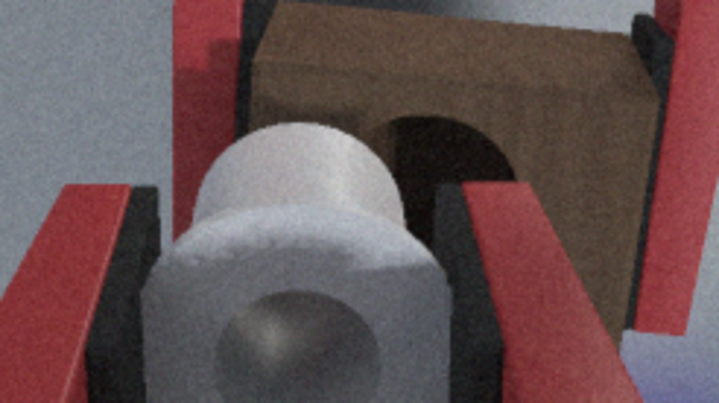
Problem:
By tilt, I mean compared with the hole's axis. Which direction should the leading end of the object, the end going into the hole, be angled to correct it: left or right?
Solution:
right
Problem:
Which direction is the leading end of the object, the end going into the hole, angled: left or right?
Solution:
left
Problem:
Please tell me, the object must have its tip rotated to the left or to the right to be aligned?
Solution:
To the right.
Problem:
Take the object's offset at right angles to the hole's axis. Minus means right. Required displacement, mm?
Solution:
-12.1 mm
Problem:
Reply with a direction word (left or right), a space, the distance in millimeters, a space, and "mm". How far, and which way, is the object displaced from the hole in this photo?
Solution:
left 12.1 mm
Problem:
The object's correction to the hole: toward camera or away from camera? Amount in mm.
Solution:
Away from camera, 1.5 mm.
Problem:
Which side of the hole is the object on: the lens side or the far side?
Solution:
the lens side
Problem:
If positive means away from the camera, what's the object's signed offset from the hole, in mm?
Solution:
-1.5 mm
